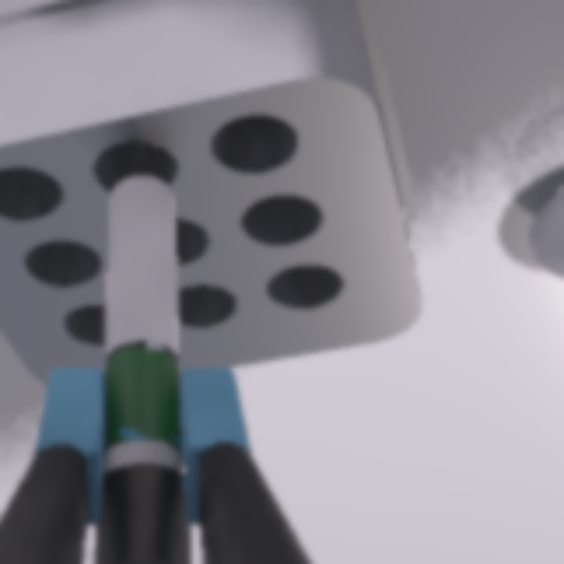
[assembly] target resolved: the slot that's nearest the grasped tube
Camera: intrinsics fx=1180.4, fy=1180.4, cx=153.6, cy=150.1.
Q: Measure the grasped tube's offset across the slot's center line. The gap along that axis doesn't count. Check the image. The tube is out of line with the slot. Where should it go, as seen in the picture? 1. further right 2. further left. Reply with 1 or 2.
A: 2
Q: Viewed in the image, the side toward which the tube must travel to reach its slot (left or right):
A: Left
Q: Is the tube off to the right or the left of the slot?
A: It's off to the right.
